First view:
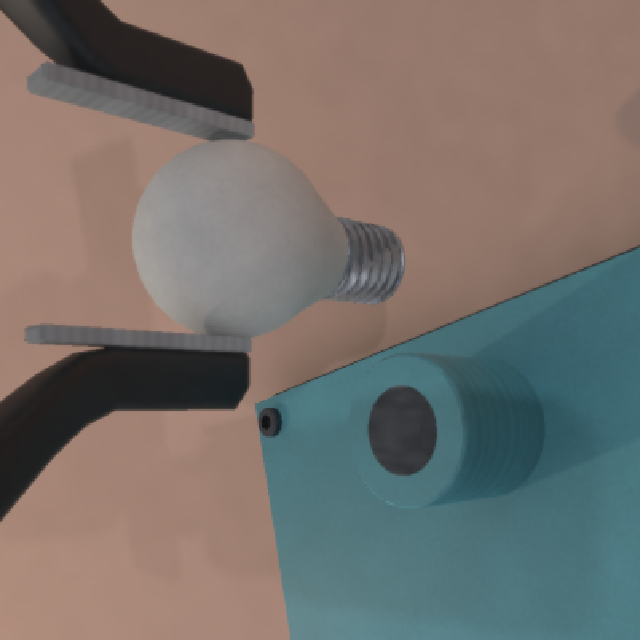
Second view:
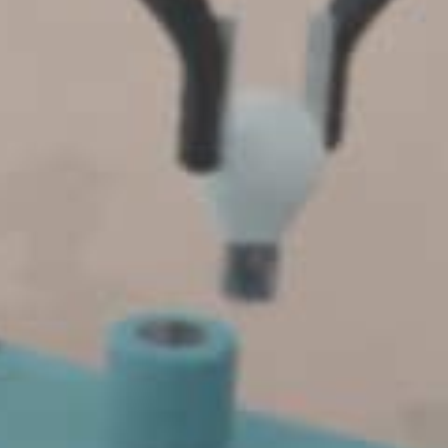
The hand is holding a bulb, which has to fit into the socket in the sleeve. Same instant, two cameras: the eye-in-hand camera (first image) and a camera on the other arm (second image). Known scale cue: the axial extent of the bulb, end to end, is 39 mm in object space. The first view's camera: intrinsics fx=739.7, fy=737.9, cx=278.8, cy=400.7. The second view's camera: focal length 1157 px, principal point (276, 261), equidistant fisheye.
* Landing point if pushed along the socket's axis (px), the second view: (247, 297)
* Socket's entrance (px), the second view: (173, 333)
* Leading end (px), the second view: (247, 295)
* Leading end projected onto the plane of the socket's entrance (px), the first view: (379, 266)
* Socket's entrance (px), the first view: (401, 430)
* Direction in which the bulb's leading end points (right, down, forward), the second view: [-0.08, 0.95, 0.29]
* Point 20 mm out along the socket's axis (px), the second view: (179, 220)
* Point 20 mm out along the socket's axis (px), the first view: (296, 434)
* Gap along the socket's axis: 0.4 mm
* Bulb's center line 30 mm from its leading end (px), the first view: (210, 238)
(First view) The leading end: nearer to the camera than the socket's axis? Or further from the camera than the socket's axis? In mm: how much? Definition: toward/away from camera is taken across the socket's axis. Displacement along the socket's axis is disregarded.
Further, 6.9 mm
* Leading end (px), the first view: (377, 266)
